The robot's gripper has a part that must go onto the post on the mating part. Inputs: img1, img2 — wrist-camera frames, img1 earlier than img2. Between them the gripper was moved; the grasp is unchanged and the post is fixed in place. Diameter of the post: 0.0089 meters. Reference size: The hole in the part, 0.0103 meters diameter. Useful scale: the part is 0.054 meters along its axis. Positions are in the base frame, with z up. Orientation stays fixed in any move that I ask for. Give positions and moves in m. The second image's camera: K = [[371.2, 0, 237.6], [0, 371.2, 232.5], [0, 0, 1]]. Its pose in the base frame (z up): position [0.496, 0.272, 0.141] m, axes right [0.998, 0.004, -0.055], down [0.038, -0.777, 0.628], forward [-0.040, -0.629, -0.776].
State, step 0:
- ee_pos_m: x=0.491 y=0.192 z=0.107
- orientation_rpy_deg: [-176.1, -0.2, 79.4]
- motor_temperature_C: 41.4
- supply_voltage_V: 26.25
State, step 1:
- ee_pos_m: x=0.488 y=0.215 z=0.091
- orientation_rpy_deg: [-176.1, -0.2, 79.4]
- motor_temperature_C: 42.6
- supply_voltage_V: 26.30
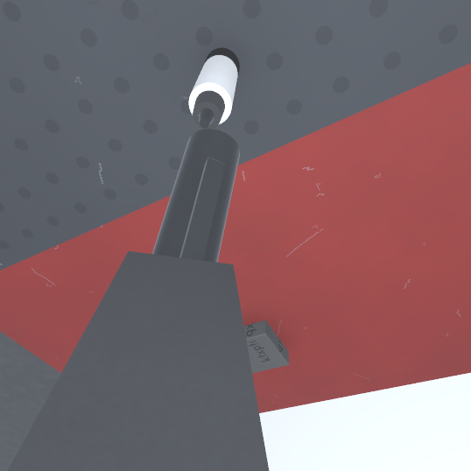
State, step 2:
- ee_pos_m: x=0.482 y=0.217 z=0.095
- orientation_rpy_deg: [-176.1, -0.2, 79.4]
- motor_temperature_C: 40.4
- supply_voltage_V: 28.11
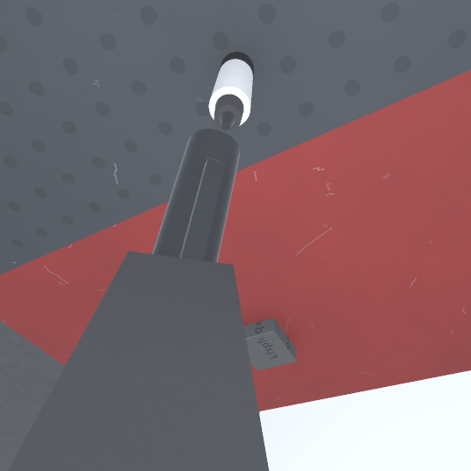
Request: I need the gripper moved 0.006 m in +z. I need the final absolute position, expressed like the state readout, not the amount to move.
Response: x=0.482 y=0.217 z=0.101
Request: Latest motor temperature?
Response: 40.4 C
